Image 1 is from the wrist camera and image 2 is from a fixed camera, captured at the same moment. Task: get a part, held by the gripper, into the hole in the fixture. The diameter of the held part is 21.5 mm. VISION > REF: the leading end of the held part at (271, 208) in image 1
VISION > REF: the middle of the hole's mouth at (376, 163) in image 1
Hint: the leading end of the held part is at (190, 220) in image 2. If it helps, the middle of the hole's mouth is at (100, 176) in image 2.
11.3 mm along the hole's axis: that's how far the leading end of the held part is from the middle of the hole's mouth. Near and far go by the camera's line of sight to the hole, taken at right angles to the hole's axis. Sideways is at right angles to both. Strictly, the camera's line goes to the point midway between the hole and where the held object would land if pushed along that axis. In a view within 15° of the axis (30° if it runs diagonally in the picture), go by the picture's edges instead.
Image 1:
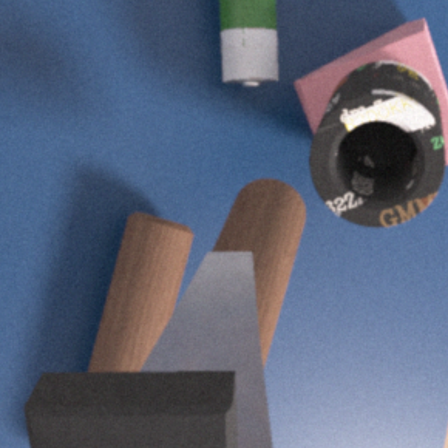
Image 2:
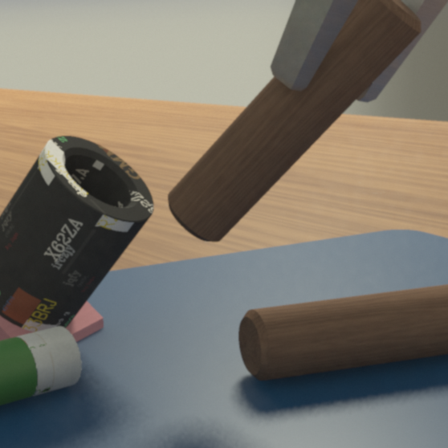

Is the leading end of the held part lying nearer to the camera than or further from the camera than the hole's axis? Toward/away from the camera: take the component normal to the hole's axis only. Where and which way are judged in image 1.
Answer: further

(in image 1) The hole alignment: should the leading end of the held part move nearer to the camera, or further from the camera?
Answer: nearer

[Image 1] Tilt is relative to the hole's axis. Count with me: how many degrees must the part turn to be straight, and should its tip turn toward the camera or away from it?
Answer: 7 degrees, away from the camera.

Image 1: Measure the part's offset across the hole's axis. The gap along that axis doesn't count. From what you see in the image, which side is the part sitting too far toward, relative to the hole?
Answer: The left
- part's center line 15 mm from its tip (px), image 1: (262, 232)
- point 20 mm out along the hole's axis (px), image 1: (373, 184)
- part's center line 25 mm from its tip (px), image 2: (245, 162)
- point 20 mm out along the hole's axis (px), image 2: (133, 129)
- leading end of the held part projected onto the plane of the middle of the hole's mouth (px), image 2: (170, 246)
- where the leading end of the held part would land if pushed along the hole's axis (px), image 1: (276, 196)

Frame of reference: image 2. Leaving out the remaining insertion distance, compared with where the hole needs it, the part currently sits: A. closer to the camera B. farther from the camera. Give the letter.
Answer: A

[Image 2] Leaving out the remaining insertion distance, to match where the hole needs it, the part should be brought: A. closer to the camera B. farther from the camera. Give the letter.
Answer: B
